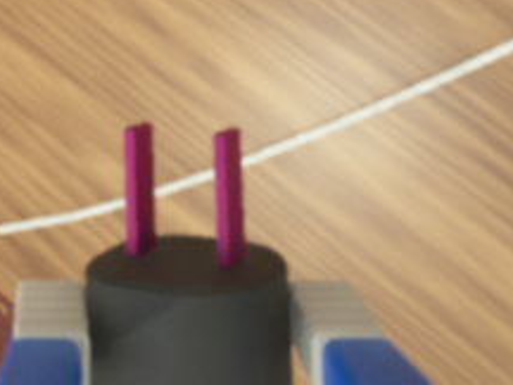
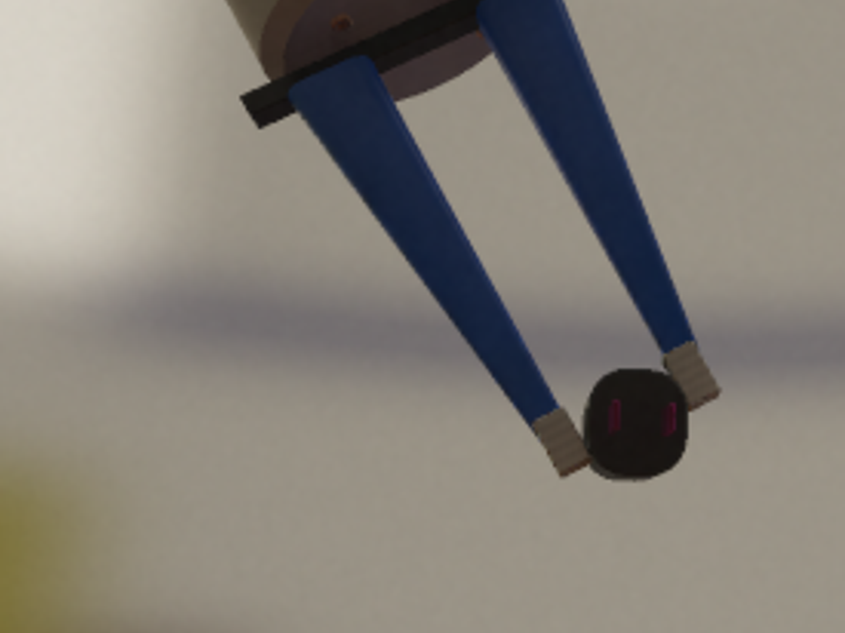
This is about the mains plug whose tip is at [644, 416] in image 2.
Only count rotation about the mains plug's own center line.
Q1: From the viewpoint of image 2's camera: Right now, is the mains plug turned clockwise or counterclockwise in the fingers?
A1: Clockwise
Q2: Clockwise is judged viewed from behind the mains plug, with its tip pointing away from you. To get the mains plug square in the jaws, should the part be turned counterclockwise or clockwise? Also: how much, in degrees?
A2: 30° clockwise
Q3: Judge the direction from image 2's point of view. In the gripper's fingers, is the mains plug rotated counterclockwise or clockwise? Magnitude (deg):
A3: 30° clockwise
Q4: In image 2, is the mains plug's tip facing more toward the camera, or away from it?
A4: Toward
